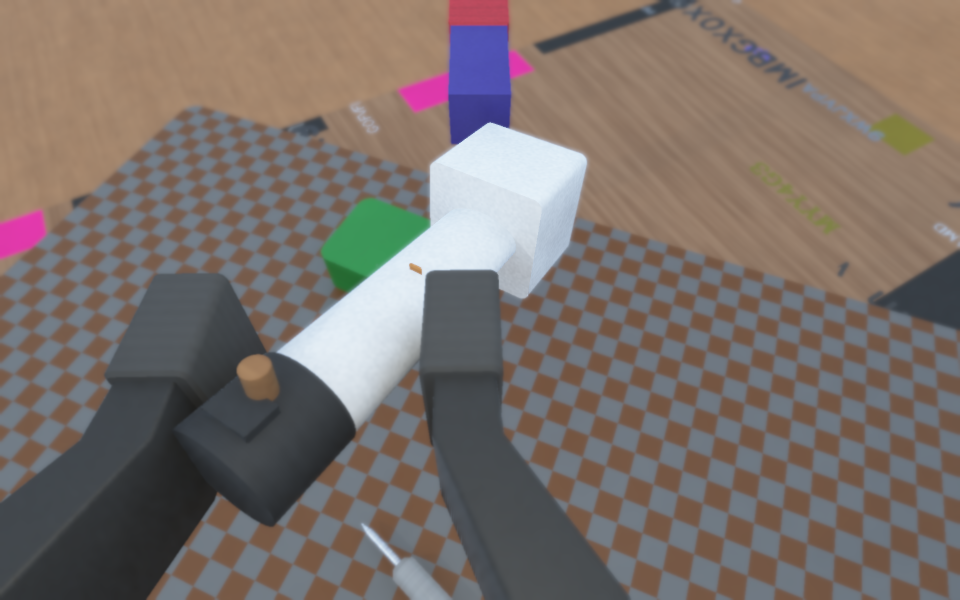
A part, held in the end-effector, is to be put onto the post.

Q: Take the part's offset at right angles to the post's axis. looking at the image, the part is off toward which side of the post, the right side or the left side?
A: the right side
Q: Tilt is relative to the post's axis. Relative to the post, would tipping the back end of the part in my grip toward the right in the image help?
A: Yes
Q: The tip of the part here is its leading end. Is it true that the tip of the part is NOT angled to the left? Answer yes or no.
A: yes
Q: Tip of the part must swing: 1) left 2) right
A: 1
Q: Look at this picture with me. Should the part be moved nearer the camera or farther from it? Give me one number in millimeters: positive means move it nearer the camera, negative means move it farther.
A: +9.0 mm
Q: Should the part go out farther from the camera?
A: No
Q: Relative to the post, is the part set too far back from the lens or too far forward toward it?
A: Too far back from the lens, 9.0 mm.
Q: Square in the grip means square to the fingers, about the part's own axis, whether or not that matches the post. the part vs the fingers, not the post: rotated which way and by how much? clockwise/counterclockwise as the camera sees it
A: clockwise, 4°
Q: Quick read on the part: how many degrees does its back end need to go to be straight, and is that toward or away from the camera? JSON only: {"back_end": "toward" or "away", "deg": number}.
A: {"back_end": "away", "deg": 17}
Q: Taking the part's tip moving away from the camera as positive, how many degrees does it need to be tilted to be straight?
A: -17°
